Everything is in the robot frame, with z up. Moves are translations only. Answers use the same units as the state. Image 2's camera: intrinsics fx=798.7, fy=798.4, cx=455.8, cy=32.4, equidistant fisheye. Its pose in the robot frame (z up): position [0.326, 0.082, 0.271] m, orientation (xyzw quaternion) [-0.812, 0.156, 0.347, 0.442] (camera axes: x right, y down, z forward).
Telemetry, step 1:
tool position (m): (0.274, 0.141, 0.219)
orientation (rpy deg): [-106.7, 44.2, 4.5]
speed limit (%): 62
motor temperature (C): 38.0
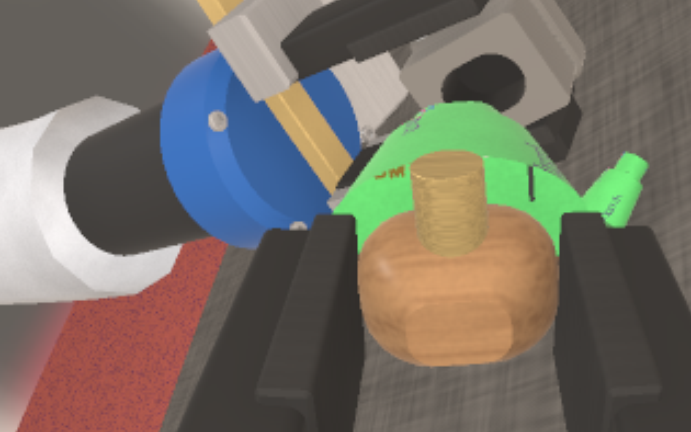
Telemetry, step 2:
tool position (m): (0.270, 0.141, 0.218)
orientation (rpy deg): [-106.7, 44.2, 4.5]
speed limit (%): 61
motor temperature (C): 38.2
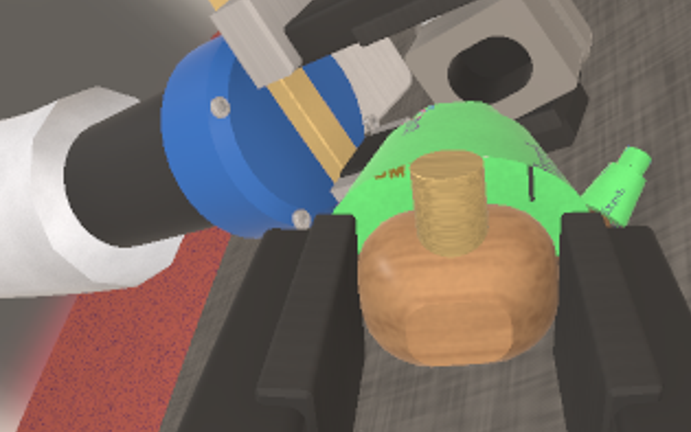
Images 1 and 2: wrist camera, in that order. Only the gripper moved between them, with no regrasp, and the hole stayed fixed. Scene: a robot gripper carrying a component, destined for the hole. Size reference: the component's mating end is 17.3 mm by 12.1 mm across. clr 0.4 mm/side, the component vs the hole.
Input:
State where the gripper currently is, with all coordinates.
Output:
(0.270, 0.141, 0.218)

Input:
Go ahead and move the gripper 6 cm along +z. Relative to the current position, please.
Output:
(0.000, 0.000, 0.060)

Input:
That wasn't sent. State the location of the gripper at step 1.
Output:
(0.274, 0.141, 0.219)
